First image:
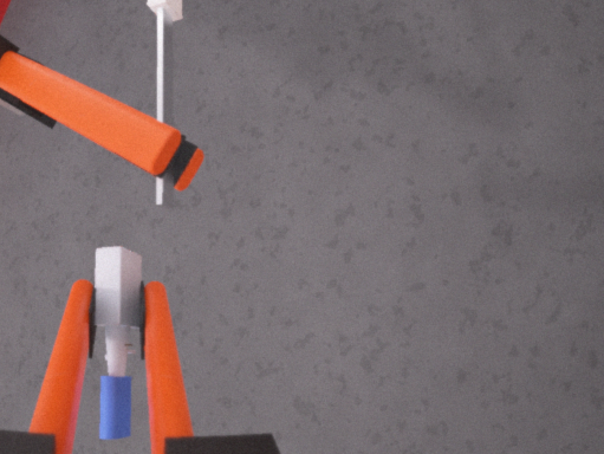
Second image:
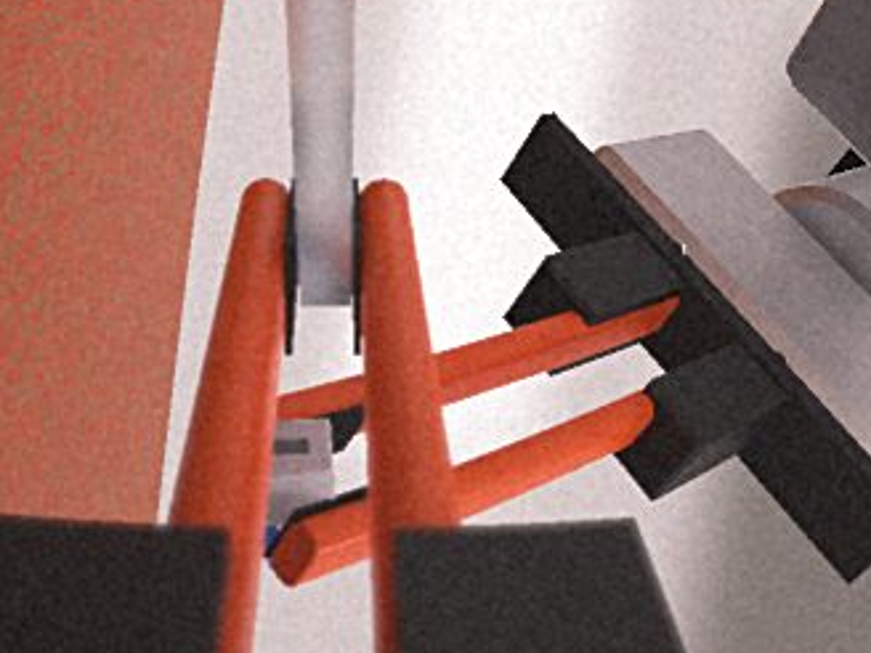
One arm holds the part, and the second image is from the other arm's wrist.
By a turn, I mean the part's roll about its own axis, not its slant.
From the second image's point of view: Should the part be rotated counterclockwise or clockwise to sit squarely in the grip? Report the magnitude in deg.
counterclockwise, 28 degrees
